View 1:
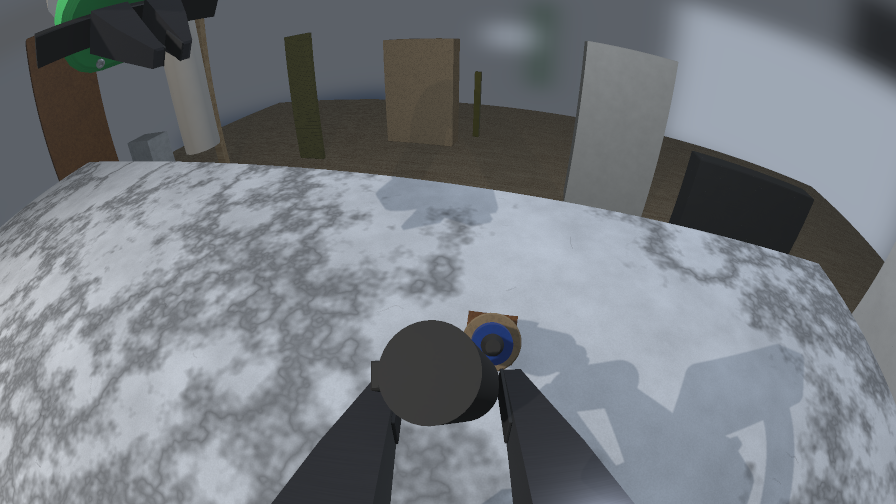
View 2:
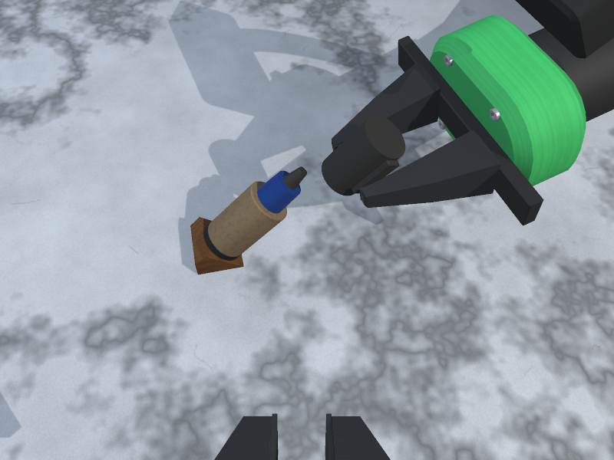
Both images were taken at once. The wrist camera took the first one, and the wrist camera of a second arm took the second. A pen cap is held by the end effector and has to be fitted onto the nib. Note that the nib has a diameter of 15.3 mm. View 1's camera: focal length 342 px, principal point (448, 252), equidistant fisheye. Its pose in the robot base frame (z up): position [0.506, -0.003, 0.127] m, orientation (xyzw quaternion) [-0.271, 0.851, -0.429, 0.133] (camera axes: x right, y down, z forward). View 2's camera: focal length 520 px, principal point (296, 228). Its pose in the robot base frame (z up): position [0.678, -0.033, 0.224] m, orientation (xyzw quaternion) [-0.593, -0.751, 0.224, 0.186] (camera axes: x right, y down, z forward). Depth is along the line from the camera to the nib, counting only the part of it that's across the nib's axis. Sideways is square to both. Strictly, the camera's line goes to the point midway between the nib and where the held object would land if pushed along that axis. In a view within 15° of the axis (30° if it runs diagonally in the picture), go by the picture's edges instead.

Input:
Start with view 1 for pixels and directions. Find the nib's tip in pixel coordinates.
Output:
(492, 347)
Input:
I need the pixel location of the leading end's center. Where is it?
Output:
(462, 385)
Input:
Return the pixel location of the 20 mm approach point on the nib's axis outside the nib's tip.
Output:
(494, 352)
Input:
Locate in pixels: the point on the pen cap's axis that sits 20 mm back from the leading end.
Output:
(443, 378)
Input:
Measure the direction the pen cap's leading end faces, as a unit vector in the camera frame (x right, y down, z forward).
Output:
[0.25, 0.44, 0.86]
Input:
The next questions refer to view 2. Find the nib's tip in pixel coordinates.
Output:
(303, 170)
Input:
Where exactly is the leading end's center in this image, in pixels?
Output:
(340, 176)
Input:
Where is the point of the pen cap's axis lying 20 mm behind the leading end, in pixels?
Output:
(367, 152)
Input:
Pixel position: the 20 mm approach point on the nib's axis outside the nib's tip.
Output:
(334, 143)
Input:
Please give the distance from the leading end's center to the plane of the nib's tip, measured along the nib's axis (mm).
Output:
10.7
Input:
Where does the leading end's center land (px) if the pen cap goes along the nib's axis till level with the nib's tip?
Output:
(323, 189)
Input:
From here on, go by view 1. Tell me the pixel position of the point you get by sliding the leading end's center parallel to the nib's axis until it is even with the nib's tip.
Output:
(465, 379)
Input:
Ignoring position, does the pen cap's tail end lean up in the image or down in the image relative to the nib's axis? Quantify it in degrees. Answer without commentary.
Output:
14.5° up
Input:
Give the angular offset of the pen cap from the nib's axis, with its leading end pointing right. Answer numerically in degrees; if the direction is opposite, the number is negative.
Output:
8.2
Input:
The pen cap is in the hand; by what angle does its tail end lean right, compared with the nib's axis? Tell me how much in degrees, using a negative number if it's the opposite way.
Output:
-8.2
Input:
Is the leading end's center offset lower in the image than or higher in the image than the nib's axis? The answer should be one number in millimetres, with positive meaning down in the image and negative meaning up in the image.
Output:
9.8
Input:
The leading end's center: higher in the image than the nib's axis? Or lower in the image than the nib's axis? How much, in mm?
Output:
9.8 mm lower
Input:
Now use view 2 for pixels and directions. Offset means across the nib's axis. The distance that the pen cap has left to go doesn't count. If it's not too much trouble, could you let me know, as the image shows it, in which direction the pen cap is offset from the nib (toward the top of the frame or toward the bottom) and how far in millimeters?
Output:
Toward the bottom of the frame, 12.4 mm
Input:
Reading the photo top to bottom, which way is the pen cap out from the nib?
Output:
Toward the bottom
